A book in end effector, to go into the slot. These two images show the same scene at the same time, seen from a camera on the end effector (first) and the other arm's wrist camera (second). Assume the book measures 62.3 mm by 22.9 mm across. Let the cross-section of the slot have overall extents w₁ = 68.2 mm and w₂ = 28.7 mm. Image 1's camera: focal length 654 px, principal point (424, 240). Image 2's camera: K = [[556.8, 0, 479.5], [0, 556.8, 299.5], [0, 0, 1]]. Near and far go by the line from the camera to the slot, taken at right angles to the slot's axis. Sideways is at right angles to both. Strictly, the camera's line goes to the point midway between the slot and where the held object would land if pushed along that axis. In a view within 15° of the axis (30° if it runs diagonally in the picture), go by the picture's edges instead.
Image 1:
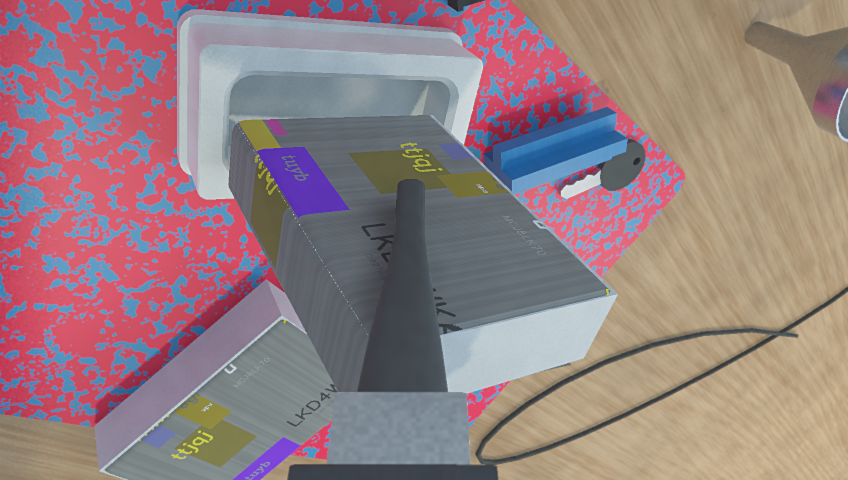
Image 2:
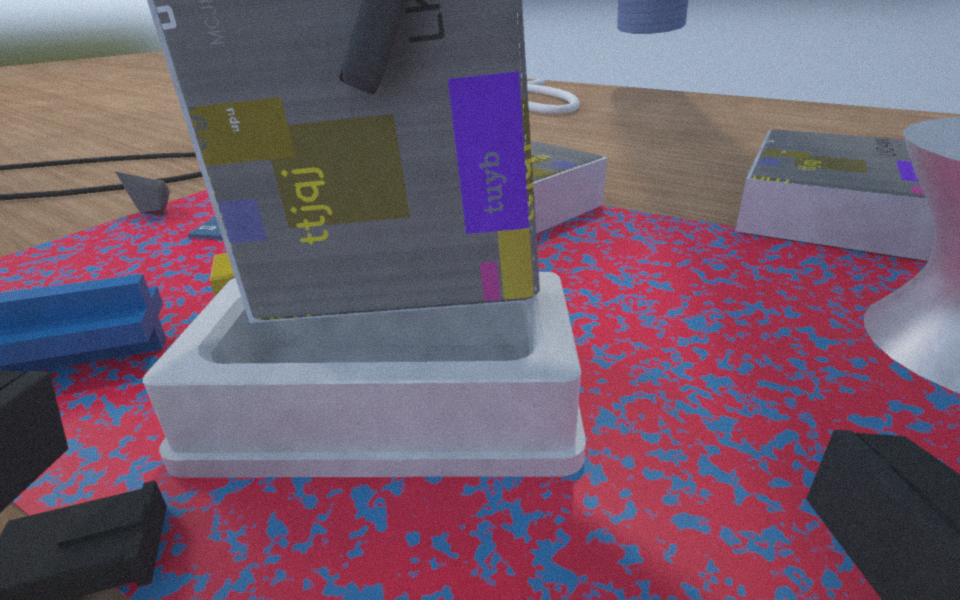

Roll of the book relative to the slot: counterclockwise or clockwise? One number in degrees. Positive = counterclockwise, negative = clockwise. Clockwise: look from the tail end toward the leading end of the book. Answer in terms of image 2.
-1

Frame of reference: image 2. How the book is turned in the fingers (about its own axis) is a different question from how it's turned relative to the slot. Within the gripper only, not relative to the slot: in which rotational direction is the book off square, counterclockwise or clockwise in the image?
Clockwise

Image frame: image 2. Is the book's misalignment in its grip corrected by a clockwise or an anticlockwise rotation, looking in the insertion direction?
Anticlockwise

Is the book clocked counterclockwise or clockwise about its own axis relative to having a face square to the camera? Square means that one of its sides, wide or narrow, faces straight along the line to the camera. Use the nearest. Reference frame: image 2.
clockwise

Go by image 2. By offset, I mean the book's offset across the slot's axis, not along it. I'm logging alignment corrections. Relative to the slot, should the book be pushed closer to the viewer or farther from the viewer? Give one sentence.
It should be pushed closer to the viewer.

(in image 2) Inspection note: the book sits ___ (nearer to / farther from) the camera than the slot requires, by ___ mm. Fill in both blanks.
Farther from, 4 mm

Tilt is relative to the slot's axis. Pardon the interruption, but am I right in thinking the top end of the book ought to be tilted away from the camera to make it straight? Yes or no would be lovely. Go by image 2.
No

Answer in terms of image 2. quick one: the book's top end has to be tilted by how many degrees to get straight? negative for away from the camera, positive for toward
+5°

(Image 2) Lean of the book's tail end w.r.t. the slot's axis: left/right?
left
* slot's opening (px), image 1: (347, 127)
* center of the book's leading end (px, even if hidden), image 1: (335, 150)
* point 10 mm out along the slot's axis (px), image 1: (359, 142)
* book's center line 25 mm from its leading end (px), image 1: (372, 197)
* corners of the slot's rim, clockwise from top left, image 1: (232, 77), (457, 83), (437, 166), (228, 174)
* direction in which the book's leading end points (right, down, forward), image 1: [-0.48, -0.60, 0.64]
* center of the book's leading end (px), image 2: (400, 291)
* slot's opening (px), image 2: (378, 319)
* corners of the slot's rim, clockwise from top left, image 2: (251, 290), (528, 286), (535, 354), (197, 358)
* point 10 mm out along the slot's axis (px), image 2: (372, 279)
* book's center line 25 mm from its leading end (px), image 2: (380, 182)
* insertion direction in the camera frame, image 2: [0.03, 0.87, 0.49]
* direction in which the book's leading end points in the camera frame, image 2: [0.10, 0.90, 0.43]
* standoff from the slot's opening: 4 mm
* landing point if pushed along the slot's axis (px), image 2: (402, 306)
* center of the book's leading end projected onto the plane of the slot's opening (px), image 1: (330, 143)

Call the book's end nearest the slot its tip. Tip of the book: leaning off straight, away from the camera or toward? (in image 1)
Toward

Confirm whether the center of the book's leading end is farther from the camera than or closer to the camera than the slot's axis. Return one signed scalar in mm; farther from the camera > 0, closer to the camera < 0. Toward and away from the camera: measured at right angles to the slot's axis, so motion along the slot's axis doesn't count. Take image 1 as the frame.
1

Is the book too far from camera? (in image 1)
Yes
